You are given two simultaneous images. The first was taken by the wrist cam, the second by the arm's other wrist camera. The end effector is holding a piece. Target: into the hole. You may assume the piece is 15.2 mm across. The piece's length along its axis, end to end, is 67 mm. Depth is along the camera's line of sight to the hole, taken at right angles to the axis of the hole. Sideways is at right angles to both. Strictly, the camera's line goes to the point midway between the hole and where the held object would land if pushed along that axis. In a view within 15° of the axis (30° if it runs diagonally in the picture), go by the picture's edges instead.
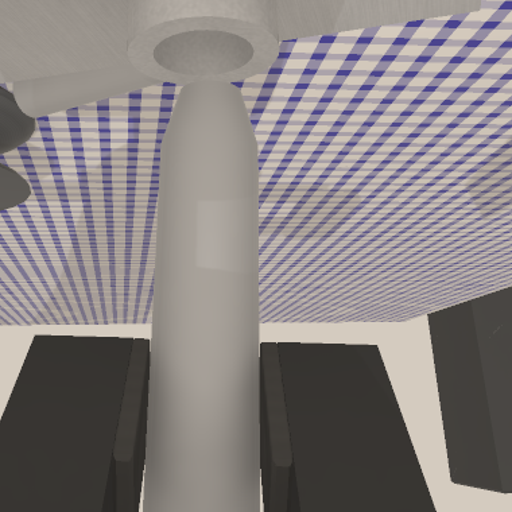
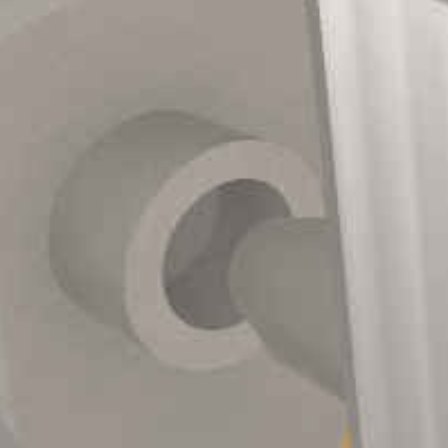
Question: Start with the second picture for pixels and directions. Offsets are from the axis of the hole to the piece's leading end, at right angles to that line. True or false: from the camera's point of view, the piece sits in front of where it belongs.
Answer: True
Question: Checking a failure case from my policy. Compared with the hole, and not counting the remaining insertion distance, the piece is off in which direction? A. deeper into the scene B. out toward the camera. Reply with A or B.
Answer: B
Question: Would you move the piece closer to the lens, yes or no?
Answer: No
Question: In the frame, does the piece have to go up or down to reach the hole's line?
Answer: It has to go down in the frame.
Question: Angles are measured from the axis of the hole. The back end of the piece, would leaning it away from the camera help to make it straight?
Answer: No
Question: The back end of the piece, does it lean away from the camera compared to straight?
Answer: Yes
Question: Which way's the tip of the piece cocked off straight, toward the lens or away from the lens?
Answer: Toward
